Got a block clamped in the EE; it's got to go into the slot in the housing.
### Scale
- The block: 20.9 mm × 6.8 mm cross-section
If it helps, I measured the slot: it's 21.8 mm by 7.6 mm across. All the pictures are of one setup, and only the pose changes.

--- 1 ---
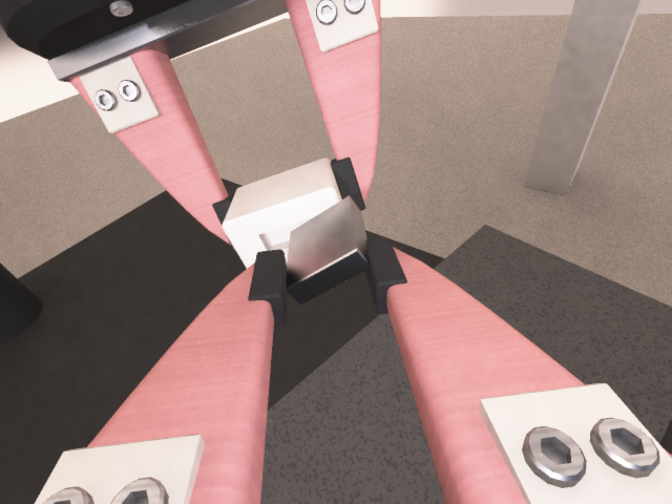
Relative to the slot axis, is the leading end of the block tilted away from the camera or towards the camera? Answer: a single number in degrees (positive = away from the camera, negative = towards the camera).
-2
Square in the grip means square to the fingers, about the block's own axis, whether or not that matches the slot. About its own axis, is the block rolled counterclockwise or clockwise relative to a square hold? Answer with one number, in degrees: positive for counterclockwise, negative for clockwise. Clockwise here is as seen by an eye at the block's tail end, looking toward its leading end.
+30
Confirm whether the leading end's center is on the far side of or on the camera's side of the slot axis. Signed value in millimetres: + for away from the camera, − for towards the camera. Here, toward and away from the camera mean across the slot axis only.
-6

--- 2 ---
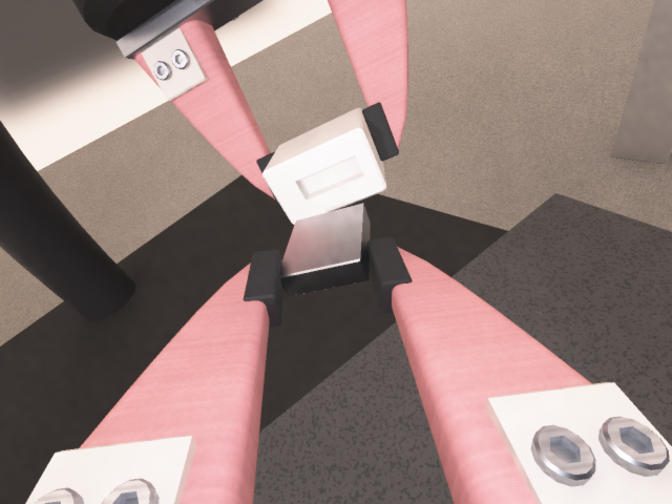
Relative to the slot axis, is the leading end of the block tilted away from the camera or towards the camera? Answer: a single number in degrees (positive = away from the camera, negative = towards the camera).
-2
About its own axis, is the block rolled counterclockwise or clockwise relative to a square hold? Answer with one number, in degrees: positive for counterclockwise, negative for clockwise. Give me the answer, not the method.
+15
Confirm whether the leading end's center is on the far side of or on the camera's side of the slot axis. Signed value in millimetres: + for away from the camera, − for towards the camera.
+5

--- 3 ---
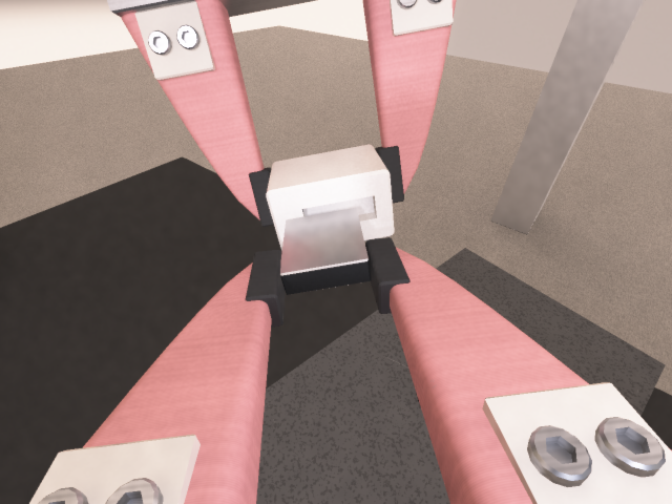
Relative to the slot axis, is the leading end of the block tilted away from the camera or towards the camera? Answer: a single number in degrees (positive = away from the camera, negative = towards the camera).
-2
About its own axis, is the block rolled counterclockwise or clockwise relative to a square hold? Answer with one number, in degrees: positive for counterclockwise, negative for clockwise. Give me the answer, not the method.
+5
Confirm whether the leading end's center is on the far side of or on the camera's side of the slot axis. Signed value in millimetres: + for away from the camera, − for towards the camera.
+1

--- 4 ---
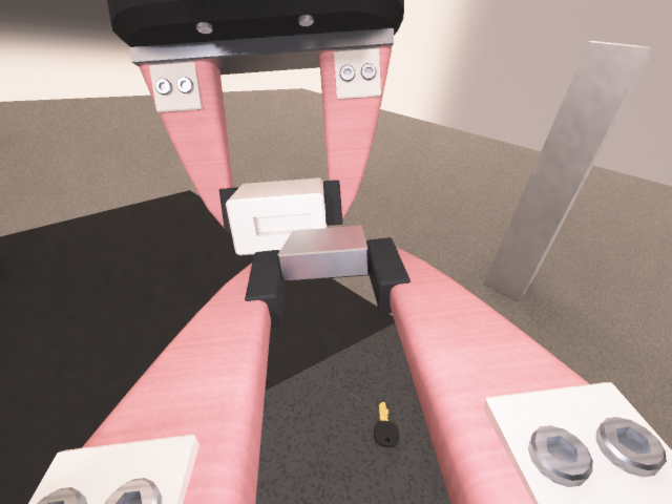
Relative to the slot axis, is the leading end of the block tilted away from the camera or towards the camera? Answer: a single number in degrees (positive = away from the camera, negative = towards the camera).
+8
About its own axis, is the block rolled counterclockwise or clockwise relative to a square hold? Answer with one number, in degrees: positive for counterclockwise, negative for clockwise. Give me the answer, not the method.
-1
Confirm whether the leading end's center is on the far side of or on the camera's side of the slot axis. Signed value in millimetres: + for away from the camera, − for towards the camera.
-8

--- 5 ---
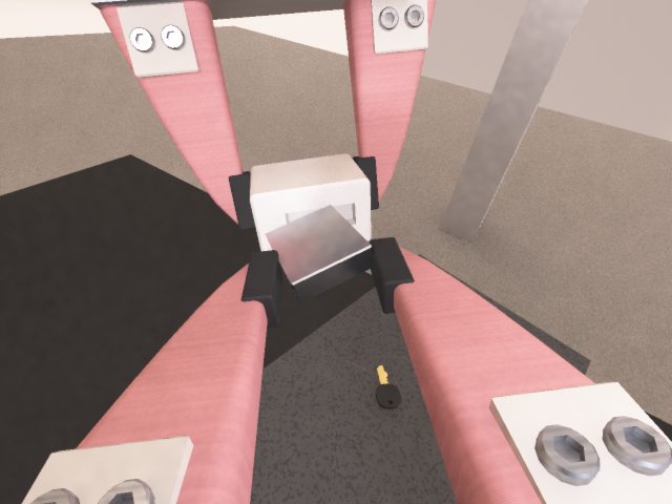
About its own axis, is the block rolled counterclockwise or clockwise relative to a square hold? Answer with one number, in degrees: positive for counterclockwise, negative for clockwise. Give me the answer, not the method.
+11
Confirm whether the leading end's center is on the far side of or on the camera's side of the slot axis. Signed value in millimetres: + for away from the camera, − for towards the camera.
-2

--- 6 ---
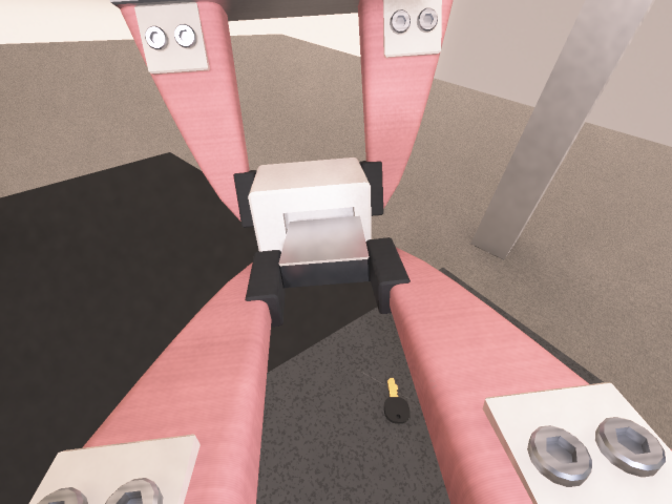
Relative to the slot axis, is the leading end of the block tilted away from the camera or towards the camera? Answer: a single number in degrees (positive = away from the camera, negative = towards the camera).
+4
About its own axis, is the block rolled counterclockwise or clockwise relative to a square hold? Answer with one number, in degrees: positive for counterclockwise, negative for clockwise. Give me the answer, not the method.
0
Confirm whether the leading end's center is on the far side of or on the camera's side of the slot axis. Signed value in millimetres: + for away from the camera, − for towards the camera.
+1

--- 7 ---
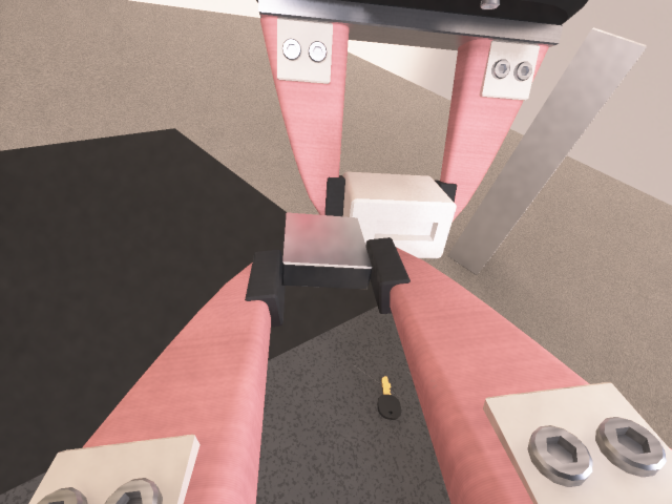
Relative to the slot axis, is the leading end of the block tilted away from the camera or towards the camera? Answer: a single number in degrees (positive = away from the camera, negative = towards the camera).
0
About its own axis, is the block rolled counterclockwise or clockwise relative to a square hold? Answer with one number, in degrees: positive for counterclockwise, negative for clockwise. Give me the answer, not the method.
-11
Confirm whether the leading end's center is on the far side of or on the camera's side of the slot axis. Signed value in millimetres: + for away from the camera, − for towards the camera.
-19
